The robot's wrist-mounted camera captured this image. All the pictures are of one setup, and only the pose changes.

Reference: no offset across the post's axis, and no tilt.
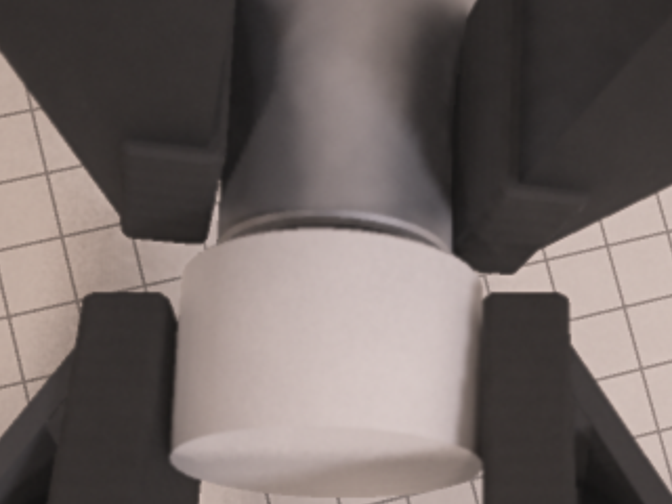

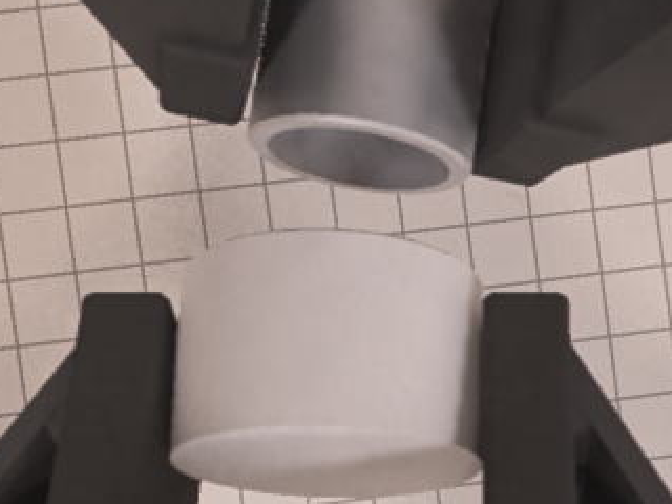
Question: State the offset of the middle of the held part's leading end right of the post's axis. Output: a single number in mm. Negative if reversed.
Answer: -0.5

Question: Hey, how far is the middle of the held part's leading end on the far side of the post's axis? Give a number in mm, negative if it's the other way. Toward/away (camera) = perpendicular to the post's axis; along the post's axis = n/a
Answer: -3.1

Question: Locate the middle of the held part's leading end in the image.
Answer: (334, 285)

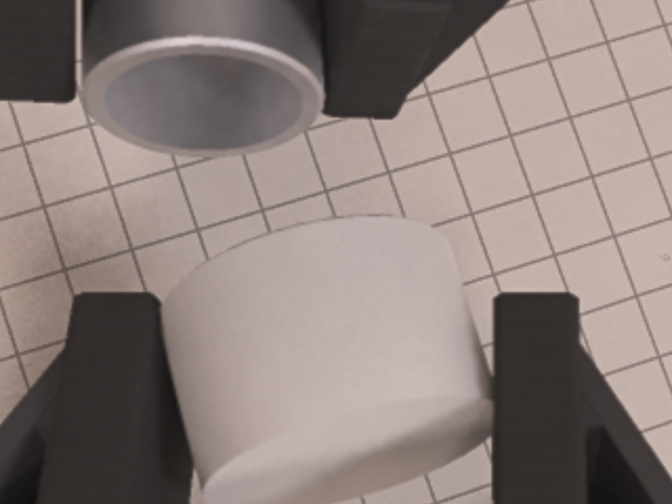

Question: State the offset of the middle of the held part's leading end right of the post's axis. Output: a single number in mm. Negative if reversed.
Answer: +7.4

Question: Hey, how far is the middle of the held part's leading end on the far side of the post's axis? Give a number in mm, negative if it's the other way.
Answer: +4.0

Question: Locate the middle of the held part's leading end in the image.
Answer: (307, 287)

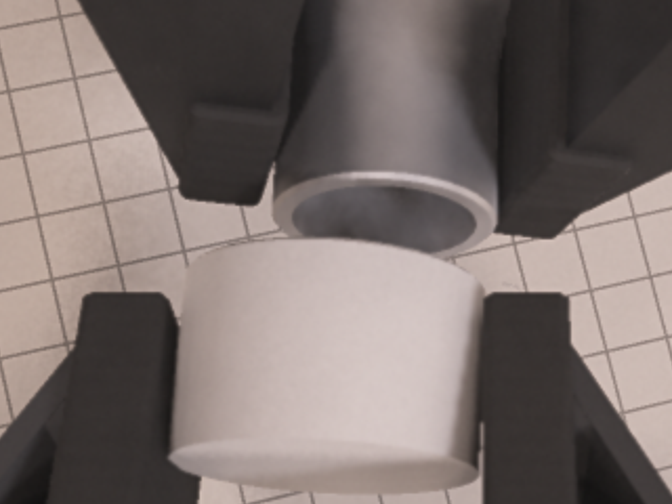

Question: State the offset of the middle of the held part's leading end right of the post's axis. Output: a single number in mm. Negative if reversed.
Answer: -3.6

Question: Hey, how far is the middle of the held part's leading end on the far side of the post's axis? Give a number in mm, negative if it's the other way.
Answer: -3.2

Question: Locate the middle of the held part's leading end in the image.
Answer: (337, 286)

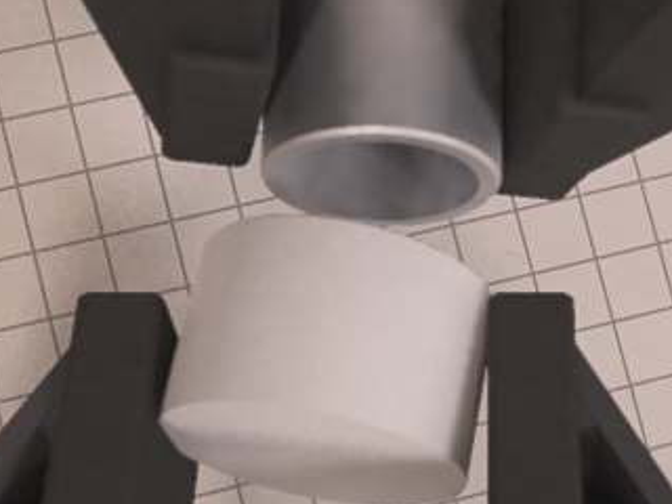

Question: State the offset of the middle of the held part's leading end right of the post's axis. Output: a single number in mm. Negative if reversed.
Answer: -2.3

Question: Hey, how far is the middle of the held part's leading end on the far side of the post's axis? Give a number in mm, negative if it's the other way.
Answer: +4.6

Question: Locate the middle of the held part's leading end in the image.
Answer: (350, 284)

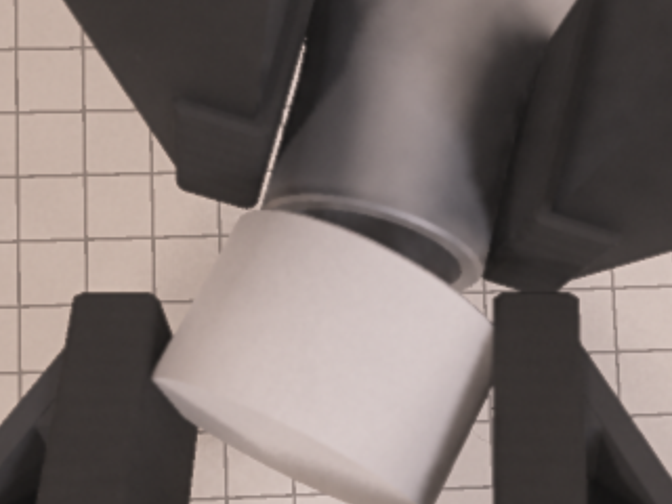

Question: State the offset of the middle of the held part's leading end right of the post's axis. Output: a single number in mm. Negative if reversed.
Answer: +1.0

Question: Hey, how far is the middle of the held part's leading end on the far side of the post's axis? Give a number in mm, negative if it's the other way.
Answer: -1.8

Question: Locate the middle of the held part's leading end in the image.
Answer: (373, 290)

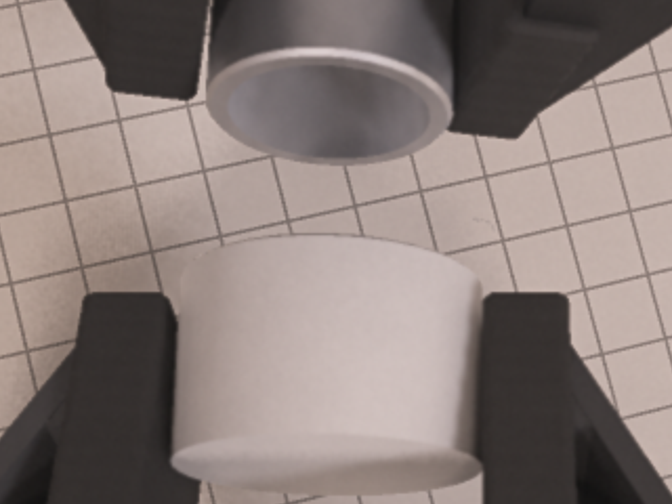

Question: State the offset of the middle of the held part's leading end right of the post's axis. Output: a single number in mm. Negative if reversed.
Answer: +0.7

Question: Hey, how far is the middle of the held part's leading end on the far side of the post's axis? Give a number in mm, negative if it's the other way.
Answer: +7.5

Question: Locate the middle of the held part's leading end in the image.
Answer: (333, 286)
